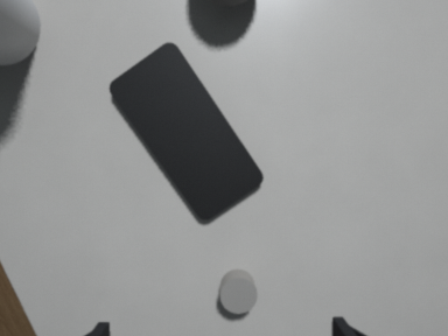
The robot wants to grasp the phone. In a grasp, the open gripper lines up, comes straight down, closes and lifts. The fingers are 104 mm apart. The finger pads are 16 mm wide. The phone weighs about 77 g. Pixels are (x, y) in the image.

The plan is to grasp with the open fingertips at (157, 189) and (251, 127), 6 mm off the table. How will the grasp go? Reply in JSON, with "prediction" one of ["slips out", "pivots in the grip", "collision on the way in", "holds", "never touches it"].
{"prediction": "holds"}
